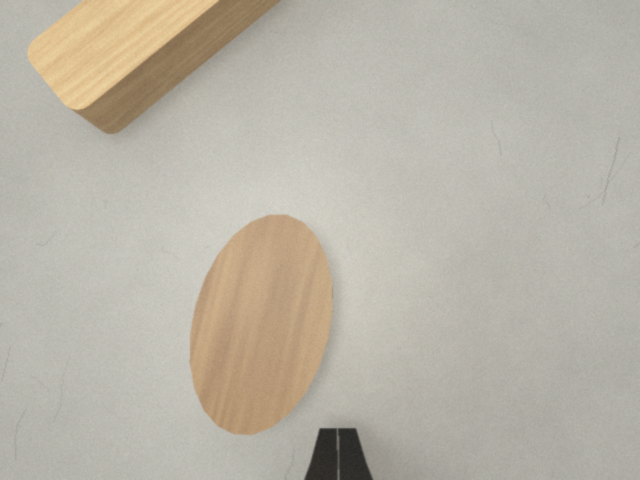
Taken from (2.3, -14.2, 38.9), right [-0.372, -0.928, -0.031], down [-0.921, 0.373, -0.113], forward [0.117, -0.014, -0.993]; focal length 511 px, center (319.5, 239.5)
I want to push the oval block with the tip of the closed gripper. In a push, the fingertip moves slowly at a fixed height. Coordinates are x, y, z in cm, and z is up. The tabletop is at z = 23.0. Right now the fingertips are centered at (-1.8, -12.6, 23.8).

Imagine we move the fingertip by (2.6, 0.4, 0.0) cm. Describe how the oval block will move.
It slides along with almost no turn.

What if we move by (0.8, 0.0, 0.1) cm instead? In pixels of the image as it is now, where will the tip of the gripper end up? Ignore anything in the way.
(328, 428)
